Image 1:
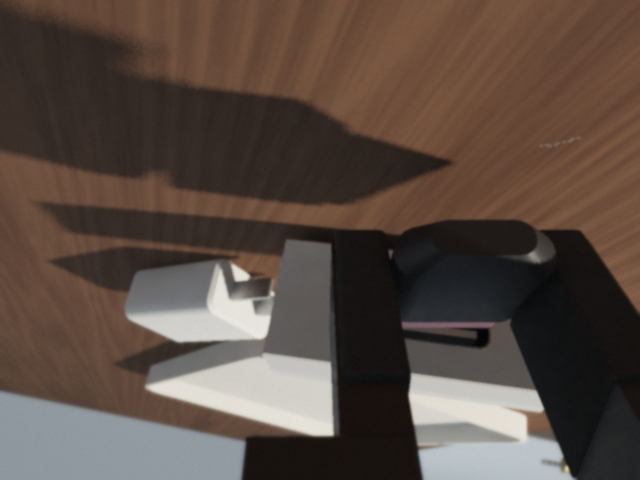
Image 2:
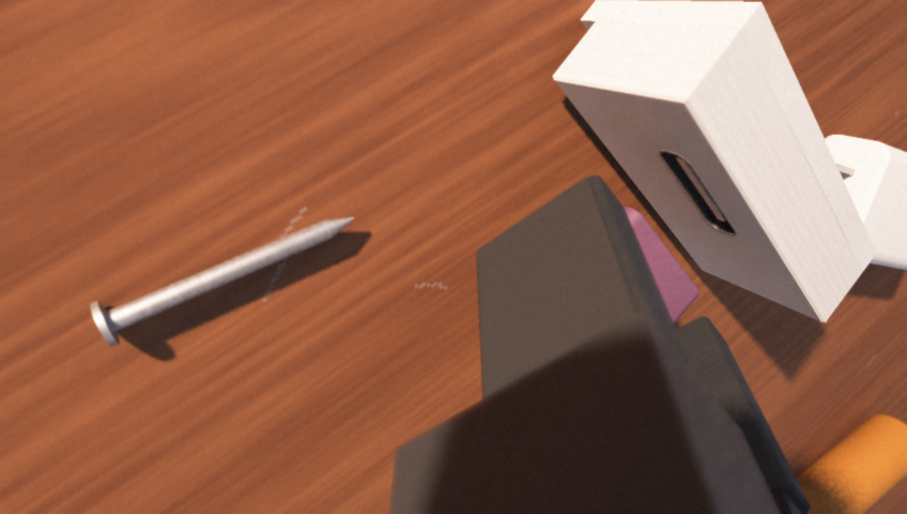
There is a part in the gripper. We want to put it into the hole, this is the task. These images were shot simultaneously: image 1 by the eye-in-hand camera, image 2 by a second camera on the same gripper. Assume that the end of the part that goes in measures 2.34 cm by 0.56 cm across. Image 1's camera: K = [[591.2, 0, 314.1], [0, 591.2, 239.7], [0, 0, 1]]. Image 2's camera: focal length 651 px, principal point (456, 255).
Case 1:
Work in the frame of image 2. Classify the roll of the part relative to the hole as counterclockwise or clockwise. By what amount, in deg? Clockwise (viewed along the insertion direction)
9 deg counterclockwise

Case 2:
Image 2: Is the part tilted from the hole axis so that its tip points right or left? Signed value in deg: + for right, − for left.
4

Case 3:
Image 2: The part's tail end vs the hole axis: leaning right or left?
Left

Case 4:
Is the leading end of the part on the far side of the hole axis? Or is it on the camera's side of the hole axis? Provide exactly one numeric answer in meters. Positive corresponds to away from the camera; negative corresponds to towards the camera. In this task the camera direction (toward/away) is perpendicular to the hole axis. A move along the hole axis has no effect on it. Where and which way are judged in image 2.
-0.001

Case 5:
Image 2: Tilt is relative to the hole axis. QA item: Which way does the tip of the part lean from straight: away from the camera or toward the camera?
The tip leans 4° away from the camera.

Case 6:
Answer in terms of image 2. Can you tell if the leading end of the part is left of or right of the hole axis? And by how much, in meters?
0.001 m right
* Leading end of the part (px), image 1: (439, 315)
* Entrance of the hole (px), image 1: (435, 328)
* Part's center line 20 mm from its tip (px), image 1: (460, 279)
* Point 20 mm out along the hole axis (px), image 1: (444, 297)
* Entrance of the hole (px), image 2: (698, 194)
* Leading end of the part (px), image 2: (662, 251)
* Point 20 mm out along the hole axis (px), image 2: (631, 282)
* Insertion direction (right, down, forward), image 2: [0.62, -0.79, 0.06]
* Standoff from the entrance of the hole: 0.012 m
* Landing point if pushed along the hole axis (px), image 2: (703, 196)
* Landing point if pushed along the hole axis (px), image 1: (434, 333)
